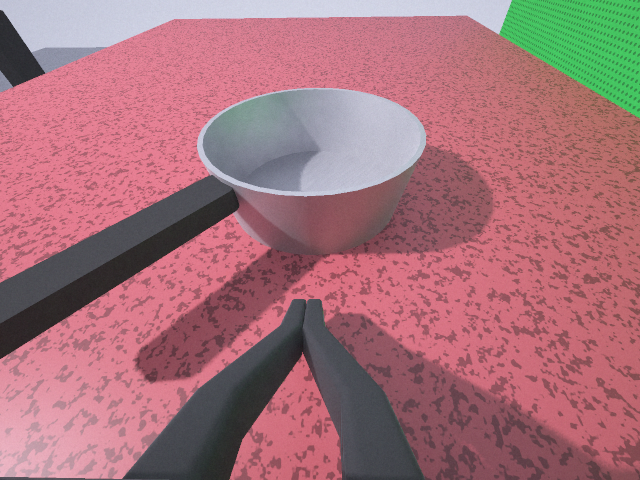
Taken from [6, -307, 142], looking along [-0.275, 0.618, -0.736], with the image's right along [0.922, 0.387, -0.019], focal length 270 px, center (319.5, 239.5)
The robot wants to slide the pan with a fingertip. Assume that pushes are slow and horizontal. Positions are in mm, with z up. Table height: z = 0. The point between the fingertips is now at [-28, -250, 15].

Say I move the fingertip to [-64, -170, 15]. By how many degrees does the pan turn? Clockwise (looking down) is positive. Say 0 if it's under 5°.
0

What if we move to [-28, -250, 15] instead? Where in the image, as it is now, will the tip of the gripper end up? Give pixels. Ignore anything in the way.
[308, 313]

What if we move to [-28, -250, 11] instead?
[307, 316]

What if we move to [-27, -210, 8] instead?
[335, 264]

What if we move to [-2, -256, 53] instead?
[358, 302]

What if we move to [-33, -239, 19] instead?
[307, 288]

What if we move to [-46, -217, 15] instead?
[302, 256]
